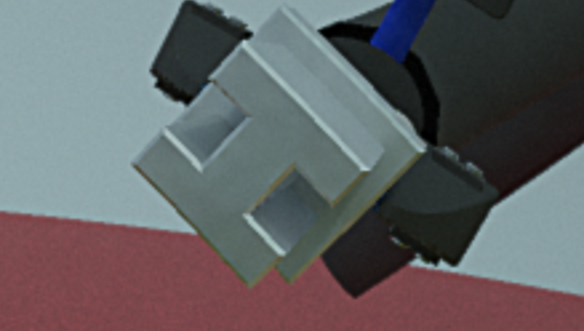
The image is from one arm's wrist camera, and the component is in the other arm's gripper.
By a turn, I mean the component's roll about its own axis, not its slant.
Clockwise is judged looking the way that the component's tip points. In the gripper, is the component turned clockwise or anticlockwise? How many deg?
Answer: Anticlockwise, 15 degrees
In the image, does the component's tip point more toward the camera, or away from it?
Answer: Toward
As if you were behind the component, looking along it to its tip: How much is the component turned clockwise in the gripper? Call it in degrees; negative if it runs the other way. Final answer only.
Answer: -15
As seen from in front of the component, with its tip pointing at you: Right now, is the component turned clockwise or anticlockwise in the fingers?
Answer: Clockwise
